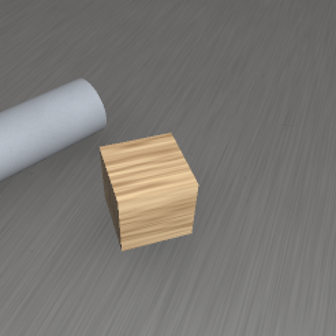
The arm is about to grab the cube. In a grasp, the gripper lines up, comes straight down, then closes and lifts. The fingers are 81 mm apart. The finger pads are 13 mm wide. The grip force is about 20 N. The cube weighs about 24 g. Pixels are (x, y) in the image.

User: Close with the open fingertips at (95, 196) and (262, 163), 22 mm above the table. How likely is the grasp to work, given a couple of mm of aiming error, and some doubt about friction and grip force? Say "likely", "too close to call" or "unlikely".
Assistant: likely
